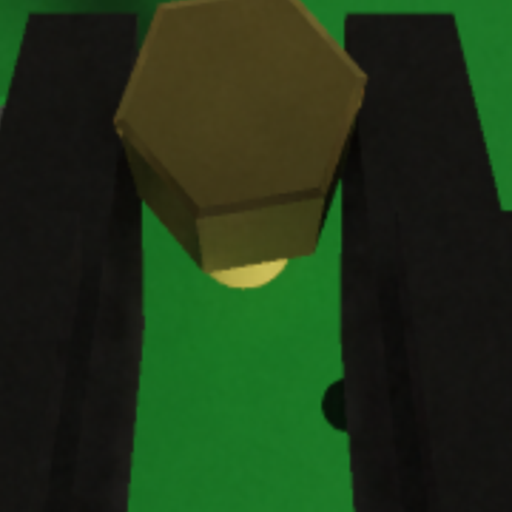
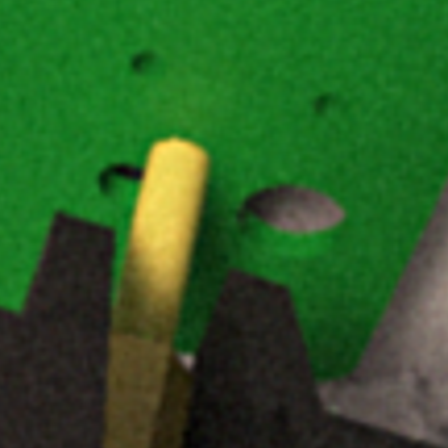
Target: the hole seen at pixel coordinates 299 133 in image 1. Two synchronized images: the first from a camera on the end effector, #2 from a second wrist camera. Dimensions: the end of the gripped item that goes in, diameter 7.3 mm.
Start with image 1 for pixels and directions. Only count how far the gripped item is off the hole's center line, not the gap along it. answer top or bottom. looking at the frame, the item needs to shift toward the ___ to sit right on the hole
top

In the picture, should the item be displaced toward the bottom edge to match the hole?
No

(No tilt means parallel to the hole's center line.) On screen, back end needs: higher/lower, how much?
Lower, 6°

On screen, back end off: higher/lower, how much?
Higher, 6°

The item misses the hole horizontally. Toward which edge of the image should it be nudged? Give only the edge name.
right

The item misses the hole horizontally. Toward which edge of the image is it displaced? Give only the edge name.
left
